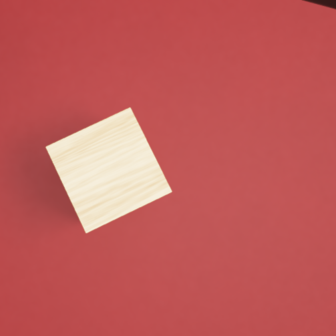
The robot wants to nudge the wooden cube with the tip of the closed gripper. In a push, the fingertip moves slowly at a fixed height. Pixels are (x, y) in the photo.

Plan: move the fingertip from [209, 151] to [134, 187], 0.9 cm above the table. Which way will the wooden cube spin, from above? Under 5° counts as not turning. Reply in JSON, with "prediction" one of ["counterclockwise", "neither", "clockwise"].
{"prediction": "clockwise"}
